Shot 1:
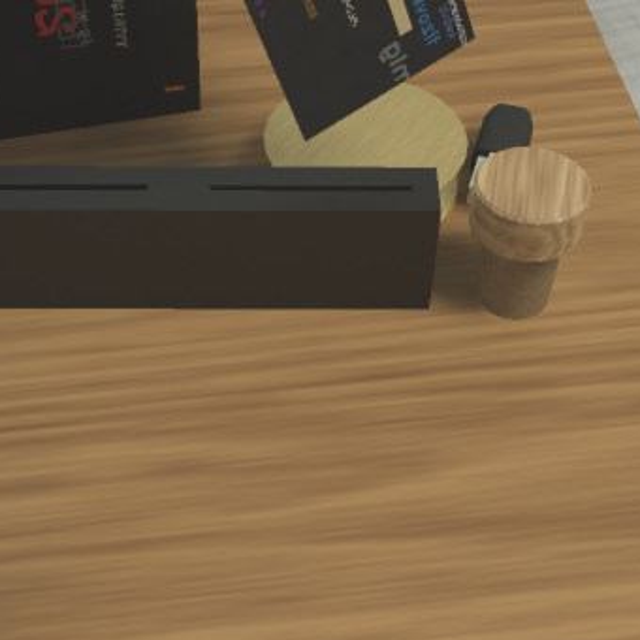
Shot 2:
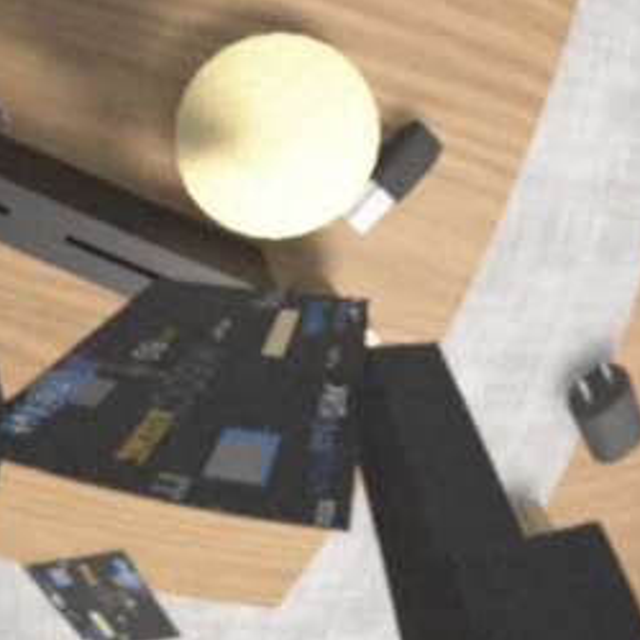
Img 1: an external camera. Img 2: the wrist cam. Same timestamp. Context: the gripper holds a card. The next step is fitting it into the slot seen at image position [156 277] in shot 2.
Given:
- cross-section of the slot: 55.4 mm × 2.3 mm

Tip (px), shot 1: x=390, y=89
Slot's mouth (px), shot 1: x=310, y=187
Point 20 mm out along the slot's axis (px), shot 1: x=312, y=128
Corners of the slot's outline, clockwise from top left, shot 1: x=210, y=184, x=411, y=184, x=411, y=190, x=210, y=189
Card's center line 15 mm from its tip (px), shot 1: x=374, y=46
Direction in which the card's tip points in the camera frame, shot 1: [0.34, 0.58, 0.74]
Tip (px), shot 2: x=260, y=290
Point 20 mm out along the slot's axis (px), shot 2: x=155, y=311
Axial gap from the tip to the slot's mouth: 0.0204 m
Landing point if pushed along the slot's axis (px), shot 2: x=250, y=257
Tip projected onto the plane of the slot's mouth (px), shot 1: x=385, y=149
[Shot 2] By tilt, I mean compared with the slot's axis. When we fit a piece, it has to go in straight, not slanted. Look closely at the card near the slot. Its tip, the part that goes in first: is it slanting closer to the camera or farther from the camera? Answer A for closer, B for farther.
B
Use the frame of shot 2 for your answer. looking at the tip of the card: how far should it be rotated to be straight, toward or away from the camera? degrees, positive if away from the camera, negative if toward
-10°
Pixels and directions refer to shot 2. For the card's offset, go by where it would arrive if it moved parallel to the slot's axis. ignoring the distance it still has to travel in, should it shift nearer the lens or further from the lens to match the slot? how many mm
further from the lens, 2.4 mm
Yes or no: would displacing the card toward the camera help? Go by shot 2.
No
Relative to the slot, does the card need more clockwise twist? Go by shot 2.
Yes.
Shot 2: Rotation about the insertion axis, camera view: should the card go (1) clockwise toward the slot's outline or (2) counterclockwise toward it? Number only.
1
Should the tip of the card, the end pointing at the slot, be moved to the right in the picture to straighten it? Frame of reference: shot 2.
No
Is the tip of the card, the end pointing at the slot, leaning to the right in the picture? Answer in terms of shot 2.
Yes
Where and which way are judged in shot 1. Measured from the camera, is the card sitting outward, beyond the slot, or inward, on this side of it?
Outward
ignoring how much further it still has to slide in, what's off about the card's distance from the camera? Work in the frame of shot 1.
it's too far
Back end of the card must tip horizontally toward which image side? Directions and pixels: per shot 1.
Right
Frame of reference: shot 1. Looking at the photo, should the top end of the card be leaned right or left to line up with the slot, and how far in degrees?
Right, 20°
